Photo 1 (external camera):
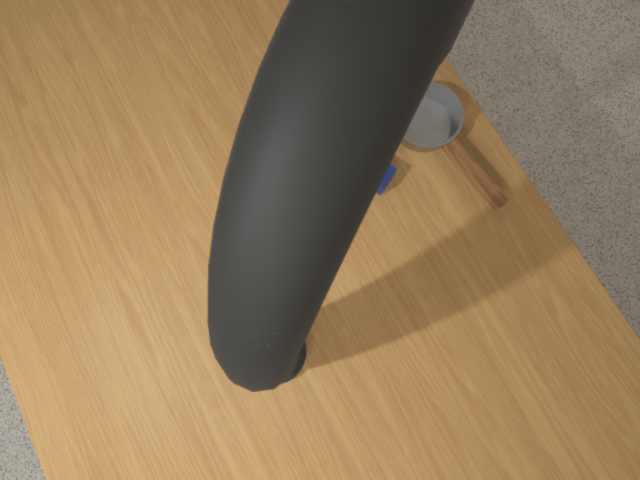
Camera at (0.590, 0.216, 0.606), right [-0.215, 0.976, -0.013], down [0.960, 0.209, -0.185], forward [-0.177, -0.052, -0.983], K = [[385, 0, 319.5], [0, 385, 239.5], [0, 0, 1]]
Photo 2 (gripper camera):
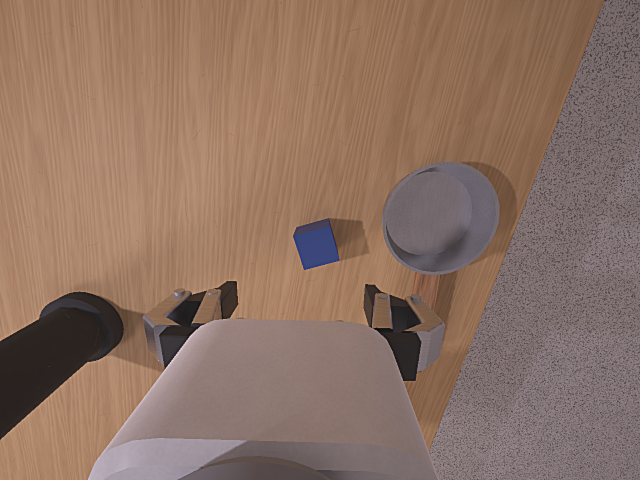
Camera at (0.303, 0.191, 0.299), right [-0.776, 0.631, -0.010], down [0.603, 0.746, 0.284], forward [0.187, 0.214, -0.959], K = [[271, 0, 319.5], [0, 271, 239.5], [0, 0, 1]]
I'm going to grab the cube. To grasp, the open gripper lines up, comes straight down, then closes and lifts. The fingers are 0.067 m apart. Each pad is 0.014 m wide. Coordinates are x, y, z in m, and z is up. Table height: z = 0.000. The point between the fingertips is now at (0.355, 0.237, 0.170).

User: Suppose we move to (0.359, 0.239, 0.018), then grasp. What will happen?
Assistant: It's held firmly, and lifts cleanly.
